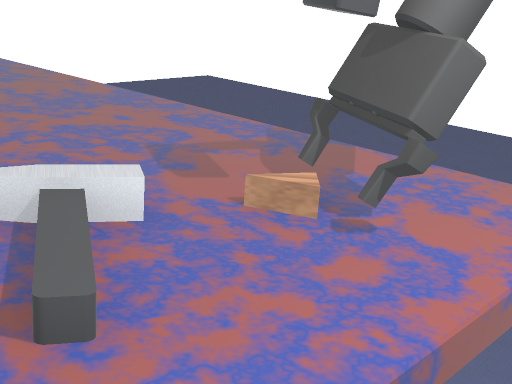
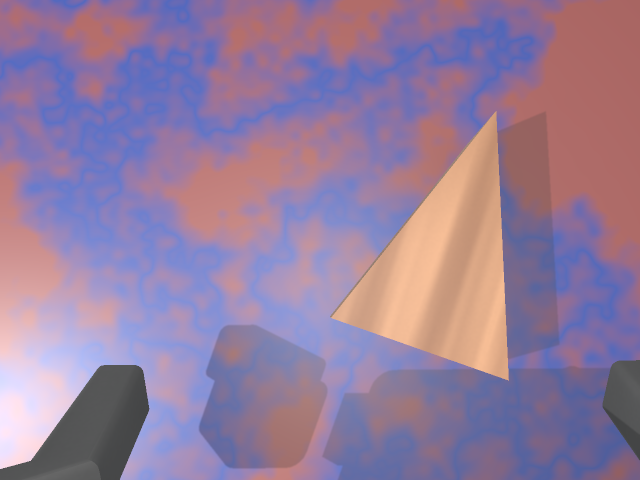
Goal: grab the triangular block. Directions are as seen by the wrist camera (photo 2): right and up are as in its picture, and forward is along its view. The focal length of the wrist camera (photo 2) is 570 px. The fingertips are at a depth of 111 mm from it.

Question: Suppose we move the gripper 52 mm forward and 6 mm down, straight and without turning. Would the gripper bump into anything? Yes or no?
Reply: Yes

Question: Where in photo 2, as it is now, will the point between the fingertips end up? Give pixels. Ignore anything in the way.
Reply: [359, 363]

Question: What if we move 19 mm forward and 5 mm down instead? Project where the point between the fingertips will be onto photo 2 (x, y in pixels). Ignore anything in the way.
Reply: [367, 390]

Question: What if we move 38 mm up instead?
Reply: [375, 194]

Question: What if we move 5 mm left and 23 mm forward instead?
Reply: [346, 363]

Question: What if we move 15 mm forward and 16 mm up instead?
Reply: [369, 297]

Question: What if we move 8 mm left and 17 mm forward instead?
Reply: [334, 369]
